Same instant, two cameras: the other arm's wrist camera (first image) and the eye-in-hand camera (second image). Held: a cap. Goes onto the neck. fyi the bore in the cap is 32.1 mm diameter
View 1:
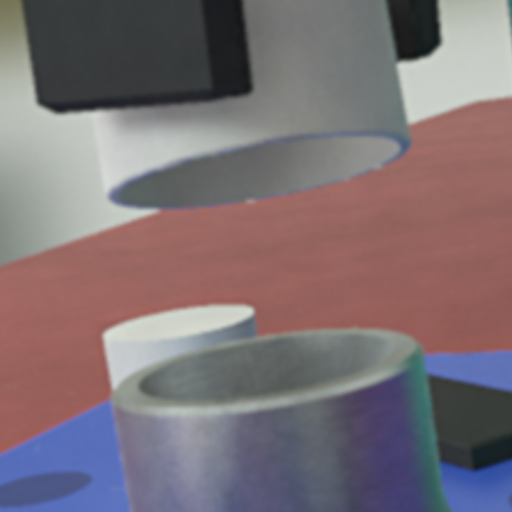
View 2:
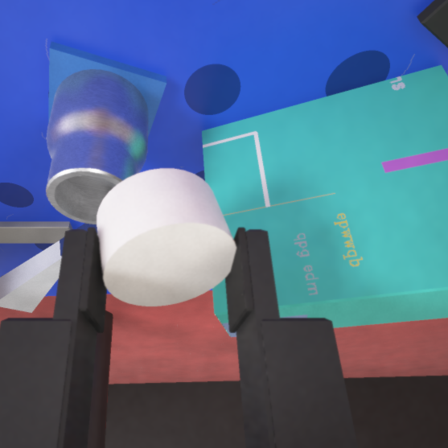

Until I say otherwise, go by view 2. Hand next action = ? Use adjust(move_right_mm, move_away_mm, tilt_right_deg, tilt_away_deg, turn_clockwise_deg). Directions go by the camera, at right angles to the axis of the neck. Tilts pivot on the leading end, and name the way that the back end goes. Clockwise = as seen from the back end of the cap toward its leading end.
adjust(-20.8, 16.3, -10, 11, 0)
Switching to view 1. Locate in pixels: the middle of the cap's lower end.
[259, 174]
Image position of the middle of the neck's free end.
[265, 364]
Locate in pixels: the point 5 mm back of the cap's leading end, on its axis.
[251, 131]
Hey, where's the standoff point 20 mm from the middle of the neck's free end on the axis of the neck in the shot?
[232, 159]
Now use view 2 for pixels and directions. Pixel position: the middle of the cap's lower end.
[157, 217]
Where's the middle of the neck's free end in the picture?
[91, 200]
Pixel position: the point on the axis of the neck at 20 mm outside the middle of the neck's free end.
[85, 251]
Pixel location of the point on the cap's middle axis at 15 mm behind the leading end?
[168, 257]
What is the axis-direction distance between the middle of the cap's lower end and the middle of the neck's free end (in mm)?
16.0 mm
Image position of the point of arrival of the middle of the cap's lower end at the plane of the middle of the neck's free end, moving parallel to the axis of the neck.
[157, 175]
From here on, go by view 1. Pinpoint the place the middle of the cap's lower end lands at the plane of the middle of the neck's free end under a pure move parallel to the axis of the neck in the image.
[281, 313]
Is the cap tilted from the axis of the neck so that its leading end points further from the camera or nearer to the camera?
nearer
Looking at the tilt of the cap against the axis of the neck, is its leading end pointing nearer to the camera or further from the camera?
nearer
